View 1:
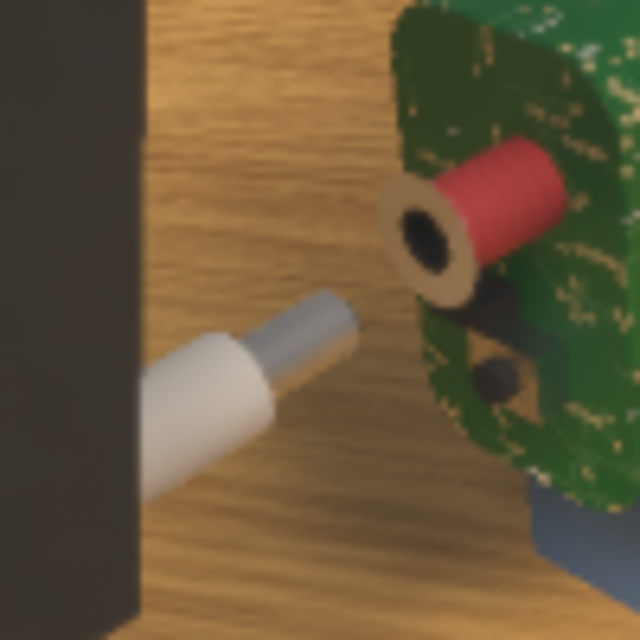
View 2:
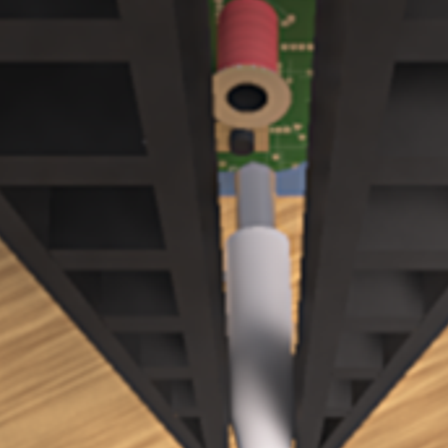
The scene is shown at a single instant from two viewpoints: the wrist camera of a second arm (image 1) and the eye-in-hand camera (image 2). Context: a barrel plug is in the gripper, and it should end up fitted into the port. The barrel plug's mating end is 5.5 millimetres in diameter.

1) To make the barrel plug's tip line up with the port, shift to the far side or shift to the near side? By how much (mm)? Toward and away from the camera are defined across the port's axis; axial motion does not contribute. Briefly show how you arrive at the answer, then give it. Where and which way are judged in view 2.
View 2: leading end at x=254, y=171, port at x=247, y=97
View 1: leading end at x=343, y=317, port at x=425, y=240
Let g be the gap along the axis, d the offset away from view 2's camera, and s the offset to the right in view 2
s ≈ 1.0 mm
In view 2 it looks 8.9 mm out along the axis: 0.77 g + 0.64 d = 8.9
In view 1 it looks 2.2 mm across the axis (down is positive): 0.79 d + 0.61 s = 2.2
Solving: g = 9.9 mm, d = 2.0 mm
=> Near side, 2.0 mm
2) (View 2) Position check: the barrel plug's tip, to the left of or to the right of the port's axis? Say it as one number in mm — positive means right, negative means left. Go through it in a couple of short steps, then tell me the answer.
Leading end at x=254, y=171, port at x=247, y=97
Gap along the axis ≈ 9.9 mm
Pushed straight in, it lands at x=254, y=108
Its miss has a component of 7.5 px right
Scale that way ≈ 7.25 px/mm
Offset = 7.5 / 7.25 = 1.0 mm
=> +1.0
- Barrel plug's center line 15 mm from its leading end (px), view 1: x=194, y=407
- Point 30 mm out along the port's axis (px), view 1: x=120, y=405
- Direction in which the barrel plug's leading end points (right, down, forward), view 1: [0.67, -0.41, 0.62]
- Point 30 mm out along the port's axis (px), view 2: x=246, y=298
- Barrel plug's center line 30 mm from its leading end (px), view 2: x=261, y=377
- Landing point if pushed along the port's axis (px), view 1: x=436, y=265
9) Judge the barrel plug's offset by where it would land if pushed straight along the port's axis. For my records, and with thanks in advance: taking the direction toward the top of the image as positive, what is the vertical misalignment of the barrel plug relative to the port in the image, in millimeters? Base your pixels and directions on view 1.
-2.2 mm
